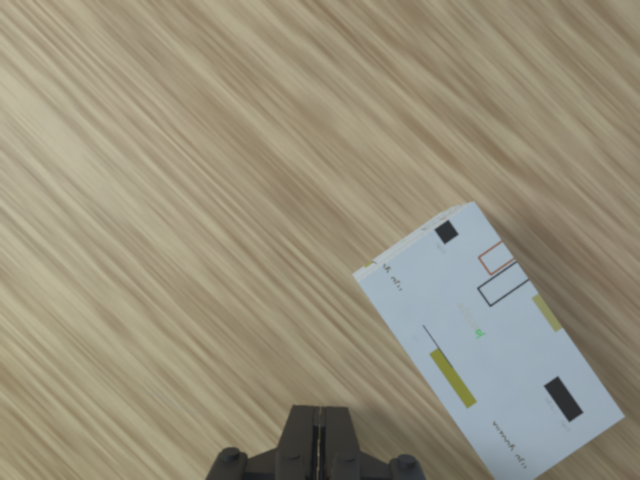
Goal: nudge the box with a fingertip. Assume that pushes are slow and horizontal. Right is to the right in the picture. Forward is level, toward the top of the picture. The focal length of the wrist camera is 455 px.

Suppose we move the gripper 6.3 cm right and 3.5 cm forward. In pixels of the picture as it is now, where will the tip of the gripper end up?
[506, 335]

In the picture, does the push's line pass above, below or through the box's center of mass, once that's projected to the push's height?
Below it

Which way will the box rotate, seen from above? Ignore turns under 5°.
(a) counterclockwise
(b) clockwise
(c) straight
a
